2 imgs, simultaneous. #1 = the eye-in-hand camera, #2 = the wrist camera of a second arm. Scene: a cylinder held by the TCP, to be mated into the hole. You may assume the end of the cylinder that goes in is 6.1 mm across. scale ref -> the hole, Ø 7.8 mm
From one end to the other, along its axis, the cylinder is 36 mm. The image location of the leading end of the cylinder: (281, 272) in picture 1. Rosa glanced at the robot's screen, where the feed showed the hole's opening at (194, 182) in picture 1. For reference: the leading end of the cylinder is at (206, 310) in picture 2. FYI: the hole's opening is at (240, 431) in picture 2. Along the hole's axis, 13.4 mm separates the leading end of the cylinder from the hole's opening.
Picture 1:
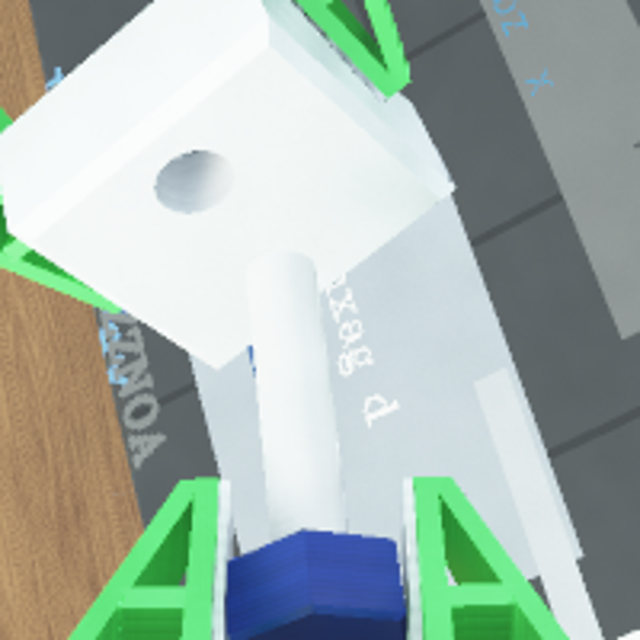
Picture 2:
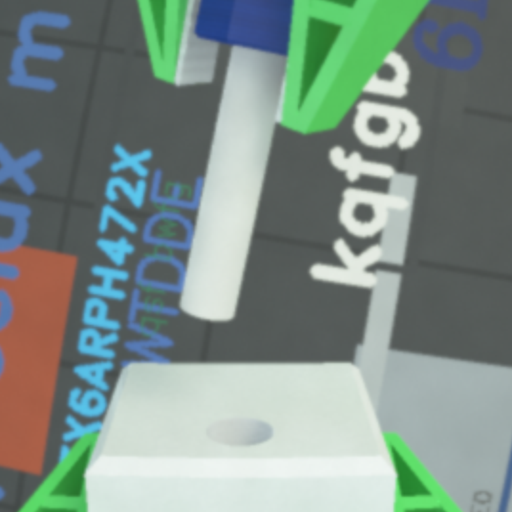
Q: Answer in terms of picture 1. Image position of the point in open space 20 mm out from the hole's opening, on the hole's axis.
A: (242, 331)
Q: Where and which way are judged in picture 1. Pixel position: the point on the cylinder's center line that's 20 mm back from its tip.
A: (302, 465)
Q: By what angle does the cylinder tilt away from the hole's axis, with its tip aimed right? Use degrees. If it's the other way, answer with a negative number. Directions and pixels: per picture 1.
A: 10.5
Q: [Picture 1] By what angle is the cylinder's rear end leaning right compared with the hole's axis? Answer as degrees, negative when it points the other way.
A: -10.5
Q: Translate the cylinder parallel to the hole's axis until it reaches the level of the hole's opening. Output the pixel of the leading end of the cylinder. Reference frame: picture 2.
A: (208, 418)
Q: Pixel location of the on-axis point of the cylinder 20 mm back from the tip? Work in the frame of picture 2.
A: (243, 136)
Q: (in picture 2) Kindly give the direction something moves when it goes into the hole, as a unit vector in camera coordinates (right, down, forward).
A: [0.00, 0.99, 0.15]
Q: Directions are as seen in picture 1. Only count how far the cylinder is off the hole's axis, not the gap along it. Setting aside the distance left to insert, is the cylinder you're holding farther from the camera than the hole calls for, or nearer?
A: Farther
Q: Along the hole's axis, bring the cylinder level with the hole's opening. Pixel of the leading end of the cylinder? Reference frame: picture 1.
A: (246, 177)
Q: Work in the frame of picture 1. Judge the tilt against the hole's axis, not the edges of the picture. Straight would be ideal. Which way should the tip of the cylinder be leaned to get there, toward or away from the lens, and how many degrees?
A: Away from the lens, 5.3°
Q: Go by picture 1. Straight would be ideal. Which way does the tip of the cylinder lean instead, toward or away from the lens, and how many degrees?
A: Toward the lens, 5.3°
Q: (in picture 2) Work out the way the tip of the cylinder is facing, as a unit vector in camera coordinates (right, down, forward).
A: [-0.20, 0.97, 0.14]
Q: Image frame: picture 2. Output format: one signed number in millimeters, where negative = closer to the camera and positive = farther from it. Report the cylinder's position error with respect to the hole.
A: 3.5
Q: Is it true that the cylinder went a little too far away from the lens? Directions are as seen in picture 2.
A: Yes
